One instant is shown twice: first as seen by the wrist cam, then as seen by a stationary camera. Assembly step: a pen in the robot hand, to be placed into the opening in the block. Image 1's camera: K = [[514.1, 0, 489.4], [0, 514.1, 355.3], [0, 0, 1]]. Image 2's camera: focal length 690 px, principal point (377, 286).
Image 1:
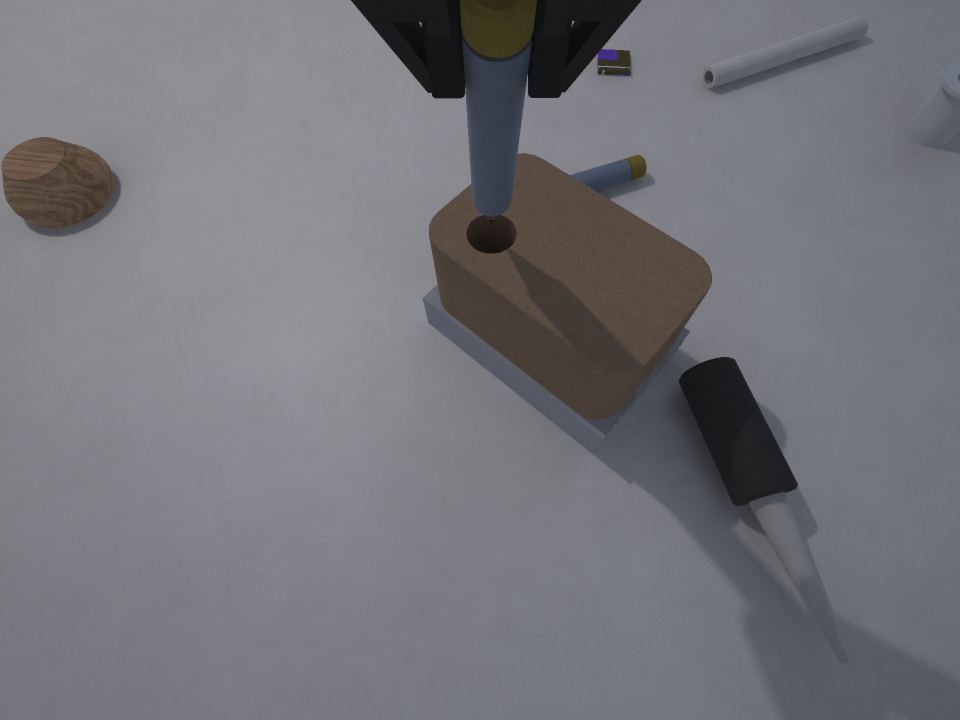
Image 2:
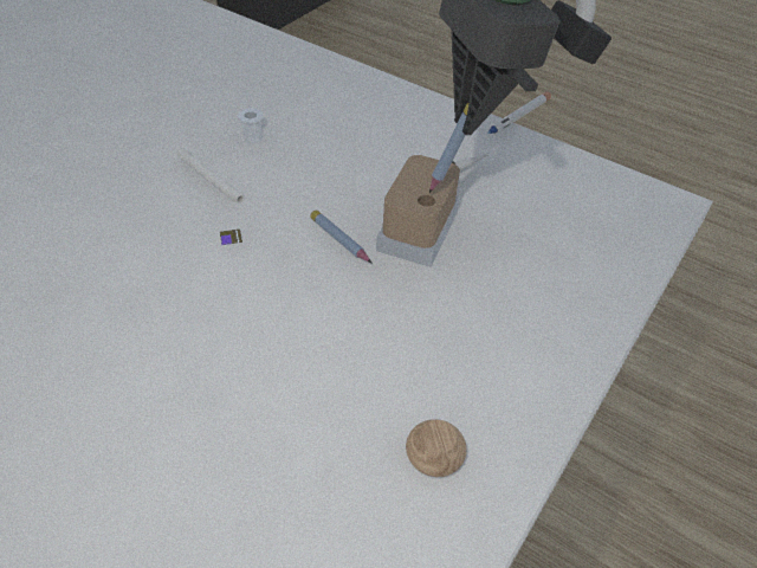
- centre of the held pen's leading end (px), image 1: (491, 220)
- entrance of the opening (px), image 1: (491, 233)
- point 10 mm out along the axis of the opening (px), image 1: (491, 210)
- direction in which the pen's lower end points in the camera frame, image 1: [-0.01, 0.10, 1.00]
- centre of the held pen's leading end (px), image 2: (429, 192)
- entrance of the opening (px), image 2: (426, 200)
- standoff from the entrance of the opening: 0.83 cm
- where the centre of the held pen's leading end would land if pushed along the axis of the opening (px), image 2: (428, 200)
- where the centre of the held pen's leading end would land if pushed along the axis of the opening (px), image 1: (491, 238)
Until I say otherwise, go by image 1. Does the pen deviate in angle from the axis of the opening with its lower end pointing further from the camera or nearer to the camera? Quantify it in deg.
20.7 degrees further
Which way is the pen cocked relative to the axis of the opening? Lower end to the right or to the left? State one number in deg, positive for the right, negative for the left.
-0.9
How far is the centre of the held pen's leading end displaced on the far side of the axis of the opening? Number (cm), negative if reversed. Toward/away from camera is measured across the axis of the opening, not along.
-0.20
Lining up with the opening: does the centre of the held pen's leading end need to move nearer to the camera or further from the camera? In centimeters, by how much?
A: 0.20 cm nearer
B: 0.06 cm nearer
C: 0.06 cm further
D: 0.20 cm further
D
